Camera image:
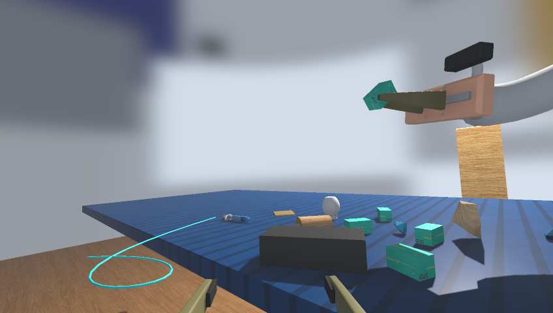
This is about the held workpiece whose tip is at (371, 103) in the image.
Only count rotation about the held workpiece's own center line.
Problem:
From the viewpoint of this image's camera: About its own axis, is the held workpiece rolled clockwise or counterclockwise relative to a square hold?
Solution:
Clockwise

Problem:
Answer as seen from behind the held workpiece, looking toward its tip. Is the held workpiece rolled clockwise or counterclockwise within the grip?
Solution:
Counterclockwise

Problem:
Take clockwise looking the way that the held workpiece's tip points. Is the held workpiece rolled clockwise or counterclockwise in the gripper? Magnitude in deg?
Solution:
12° counterclockwise
